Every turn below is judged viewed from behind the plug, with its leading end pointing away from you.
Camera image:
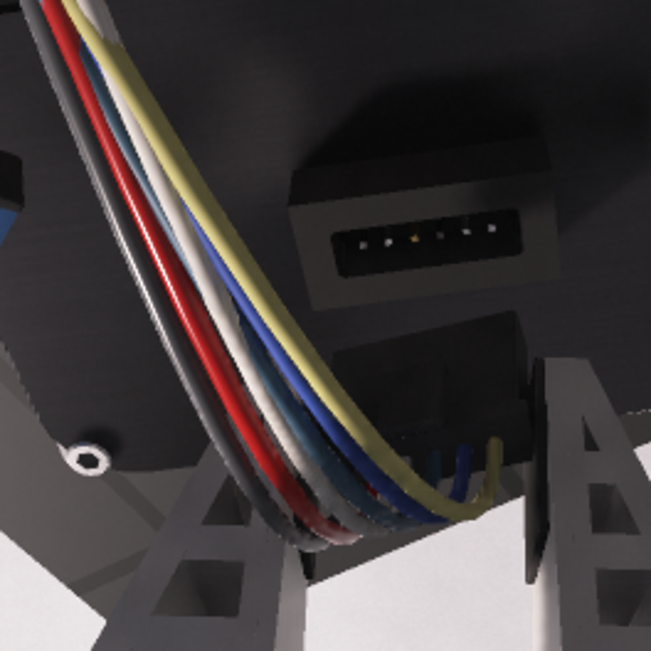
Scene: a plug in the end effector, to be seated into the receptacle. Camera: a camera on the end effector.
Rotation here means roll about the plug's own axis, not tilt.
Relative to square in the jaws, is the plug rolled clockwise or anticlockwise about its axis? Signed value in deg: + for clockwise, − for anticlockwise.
-18

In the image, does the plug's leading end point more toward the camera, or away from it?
Away
